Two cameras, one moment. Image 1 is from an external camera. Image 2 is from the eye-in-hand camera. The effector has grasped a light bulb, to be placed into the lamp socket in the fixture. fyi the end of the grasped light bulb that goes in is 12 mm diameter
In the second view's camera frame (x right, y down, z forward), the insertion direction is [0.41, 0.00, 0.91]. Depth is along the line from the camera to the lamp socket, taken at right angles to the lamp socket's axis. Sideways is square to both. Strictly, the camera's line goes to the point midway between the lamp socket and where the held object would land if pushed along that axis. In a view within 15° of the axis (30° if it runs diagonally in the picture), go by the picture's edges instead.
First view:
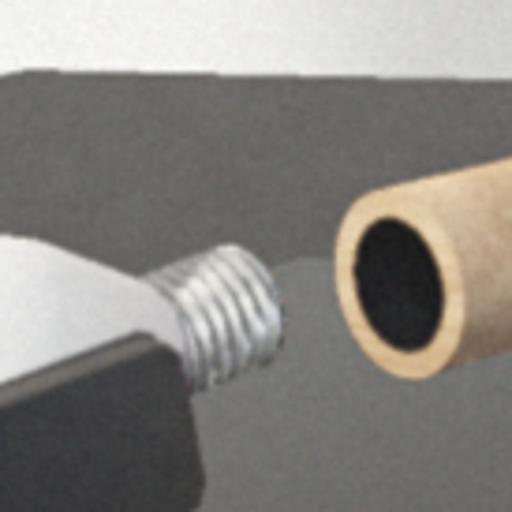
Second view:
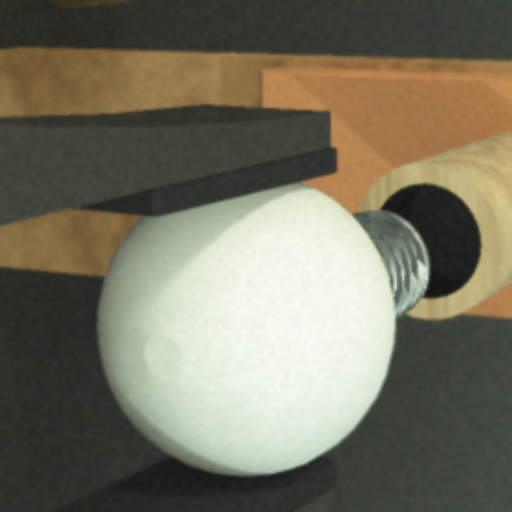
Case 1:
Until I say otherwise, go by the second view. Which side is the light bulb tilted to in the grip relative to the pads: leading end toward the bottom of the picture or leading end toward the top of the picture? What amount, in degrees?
1.6° up
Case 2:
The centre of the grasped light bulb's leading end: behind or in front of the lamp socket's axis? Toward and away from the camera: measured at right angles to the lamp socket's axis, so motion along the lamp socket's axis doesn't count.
In front
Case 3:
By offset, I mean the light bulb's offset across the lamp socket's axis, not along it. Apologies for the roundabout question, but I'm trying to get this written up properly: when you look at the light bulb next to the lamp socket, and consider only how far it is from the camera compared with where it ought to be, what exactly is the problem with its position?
It's too close to the camera
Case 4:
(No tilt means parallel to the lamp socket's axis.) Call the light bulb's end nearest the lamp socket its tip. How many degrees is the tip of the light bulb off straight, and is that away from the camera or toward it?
5.1°, toward the camera
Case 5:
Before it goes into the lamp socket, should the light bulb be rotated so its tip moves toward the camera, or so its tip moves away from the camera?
It should be rotated so its tip moves away from the camera.
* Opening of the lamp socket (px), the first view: (398, 285)
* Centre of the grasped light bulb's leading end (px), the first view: (245, 305)
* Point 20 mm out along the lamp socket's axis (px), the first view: (238, 328)
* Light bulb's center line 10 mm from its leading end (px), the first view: (162, 338)
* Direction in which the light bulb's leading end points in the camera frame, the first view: [0.71, -0.40, 0.58]
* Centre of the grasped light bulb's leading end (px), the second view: (382, 262)
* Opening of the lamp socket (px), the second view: (426, 240)
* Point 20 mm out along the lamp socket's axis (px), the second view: (361, 271)
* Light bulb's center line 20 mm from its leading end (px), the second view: (288, 303)
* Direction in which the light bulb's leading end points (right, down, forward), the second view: [0.49, -0.03, 0.87]
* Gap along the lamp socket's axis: 18.4 mm
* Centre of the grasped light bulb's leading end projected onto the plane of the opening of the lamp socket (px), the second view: (440, 235)
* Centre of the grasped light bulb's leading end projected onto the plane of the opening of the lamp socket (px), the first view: (391, 267)
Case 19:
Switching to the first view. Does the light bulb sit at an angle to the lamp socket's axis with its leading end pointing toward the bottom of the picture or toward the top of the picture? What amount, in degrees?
5.1° up
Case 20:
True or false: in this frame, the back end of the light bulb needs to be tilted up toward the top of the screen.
True
